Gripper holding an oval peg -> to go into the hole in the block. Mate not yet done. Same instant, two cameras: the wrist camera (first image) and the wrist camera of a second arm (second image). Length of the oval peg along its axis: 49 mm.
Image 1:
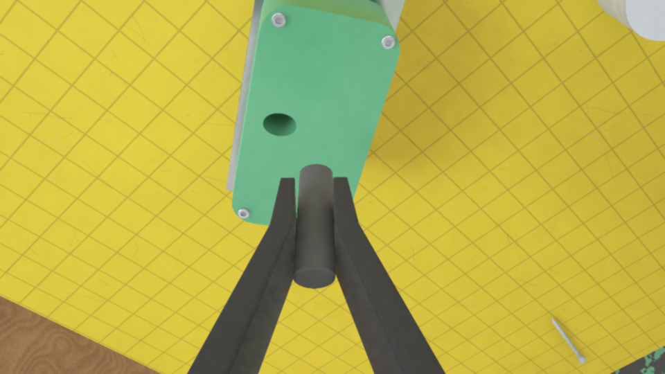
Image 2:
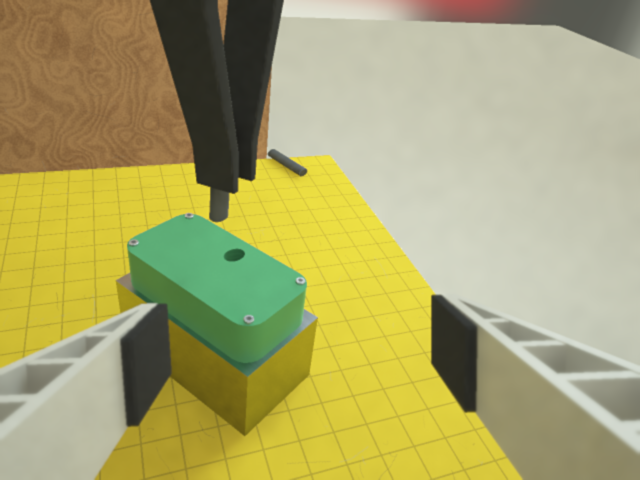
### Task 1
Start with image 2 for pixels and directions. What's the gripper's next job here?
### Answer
Tilt the oval peg's tail end 2.5° left and 2.7° closer to the camera, pivoting on its tip. Roll it 13.0° clockwise, as seen from its tail end. Shift the oval peg 8.0 mm right and 9.1 mm farther from the camera. Then push it straight in.
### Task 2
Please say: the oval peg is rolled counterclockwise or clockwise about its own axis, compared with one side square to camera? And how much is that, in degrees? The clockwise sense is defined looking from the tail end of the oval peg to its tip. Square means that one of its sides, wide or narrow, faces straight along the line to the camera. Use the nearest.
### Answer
clockwise, 31.3°
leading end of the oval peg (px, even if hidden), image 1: [316, 173]
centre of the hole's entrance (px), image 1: [279, 124]
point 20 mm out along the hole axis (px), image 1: [279, 153]
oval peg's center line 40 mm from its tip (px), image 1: [314, 255]
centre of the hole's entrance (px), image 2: [234, 255]
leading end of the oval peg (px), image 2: [218, 217]
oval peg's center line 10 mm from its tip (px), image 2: [219, 199]
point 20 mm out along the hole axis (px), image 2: [235, 223]
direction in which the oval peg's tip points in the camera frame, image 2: [-0.15, 0.83, 0.53]
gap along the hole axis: 29.6 mm
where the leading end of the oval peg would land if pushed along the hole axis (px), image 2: [218, 265]
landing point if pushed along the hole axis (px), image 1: [312, 128]
